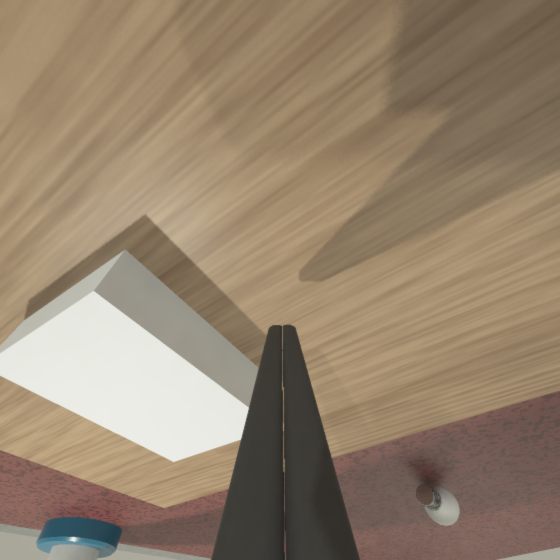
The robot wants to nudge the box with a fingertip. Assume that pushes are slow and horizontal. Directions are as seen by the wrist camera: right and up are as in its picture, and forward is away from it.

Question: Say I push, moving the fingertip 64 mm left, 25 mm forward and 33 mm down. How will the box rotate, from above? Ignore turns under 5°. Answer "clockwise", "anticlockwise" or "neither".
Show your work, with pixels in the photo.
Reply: The push goes from [282, 328] to [158, 384].
In the photo, it goes mostly left.
The center of mass is at [154, 376]. Projected to the push's height, it's at [149, 388].
The push's line passes through the center of mass.
Pushing left, through the center of mass, slides it with almost no turn.
Answer: neither
